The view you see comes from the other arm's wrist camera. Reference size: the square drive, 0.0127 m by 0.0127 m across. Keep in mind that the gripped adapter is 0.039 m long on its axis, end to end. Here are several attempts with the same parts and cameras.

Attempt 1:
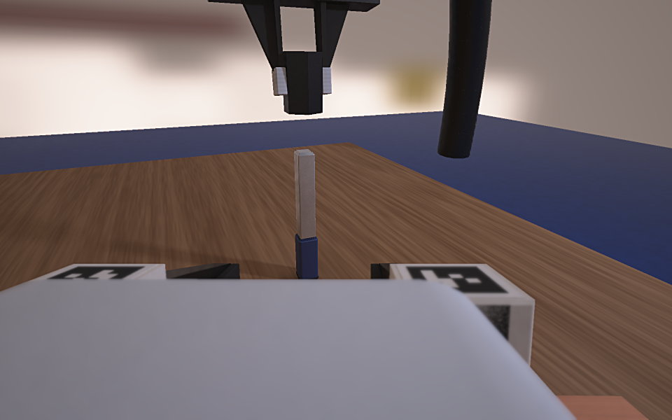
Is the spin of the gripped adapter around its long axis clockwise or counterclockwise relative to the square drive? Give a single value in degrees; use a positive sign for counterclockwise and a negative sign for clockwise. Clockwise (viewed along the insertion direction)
0

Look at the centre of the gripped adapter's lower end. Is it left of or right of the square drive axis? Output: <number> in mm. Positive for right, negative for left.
0.0
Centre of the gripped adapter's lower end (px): (303,112)
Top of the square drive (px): (304,150)
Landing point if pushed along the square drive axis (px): (304,150)

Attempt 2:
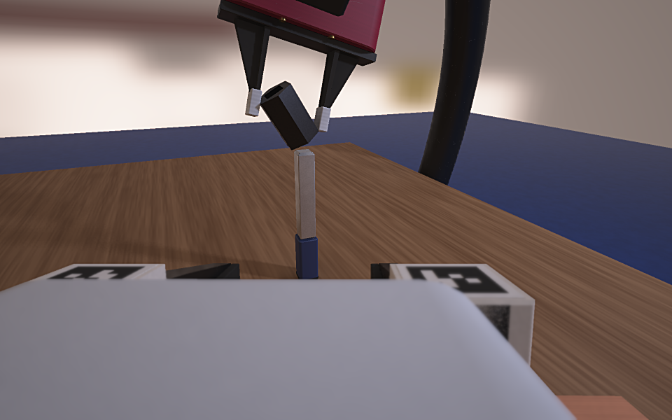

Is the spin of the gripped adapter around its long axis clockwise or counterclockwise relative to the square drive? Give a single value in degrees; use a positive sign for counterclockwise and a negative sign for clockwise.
0

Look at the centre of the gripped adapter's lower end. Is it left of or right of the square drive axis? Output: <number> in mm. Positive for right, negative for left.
-0.9
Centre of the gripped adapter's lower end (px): (302,138)
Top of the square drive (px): (304,150)
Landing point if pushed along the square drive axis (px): (302,149)

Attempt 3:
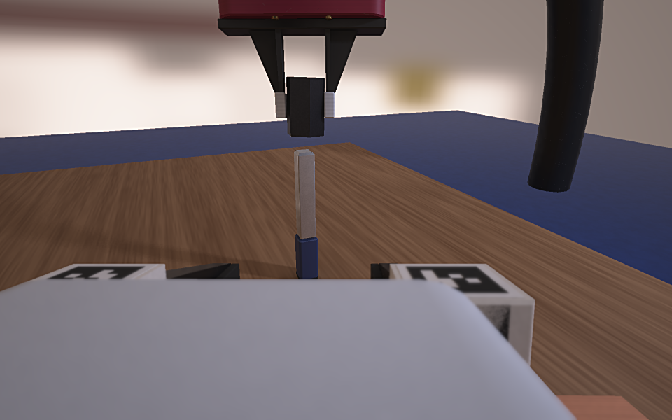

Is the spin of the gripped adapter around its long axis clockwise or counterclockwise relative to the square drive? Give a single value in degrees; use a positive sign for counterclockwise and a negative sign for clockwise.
-4

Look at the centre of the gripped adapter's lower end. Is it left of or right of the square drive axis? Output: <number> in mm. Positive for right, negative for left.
+1.3
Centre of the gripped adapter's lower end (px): (305,134)
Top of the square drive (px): (304,150)
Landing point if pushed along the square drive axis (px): (305,150)

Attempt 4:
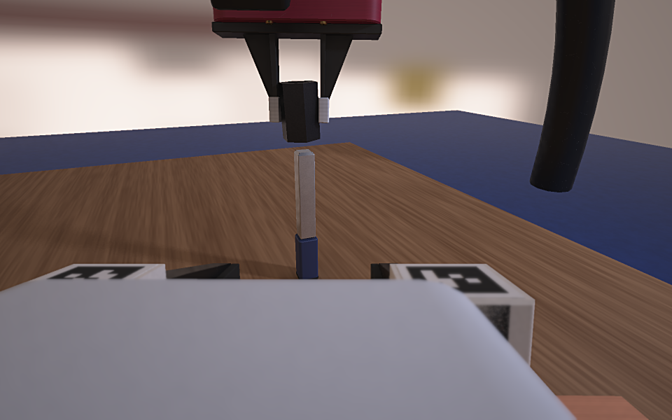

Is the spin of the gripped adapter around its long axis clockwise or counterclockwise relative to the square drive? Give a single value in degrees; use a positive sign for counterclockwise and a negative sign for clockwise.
-1

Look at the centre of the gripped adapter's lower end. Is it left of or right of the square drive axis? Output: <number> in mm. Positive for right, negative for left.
-1.6
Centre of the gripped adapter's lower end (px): (301,138)
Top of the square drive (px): (304,150)
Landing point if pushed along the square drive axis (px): (301,150)

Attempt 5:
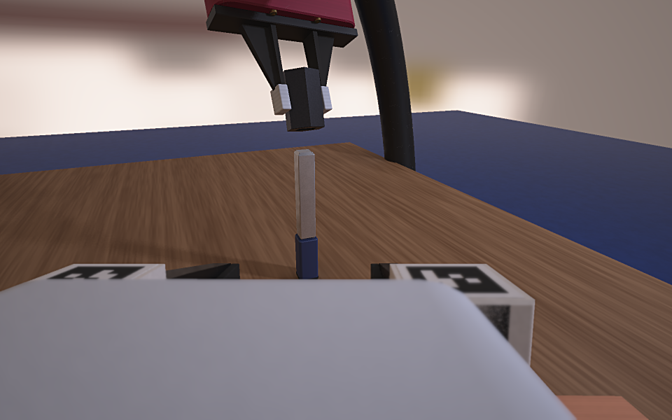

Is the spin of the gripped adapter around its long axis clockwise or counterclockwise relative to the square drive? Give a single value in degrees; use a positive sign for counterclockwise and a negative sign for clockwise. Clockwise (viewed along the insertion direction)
-1

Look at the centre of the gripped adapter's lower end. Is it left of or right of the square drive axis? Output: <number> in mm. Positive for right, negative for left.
+1.6
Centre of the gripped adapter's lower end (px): (305,129)
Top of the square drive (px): (304,150)
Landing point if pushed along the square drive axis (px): (306,151)
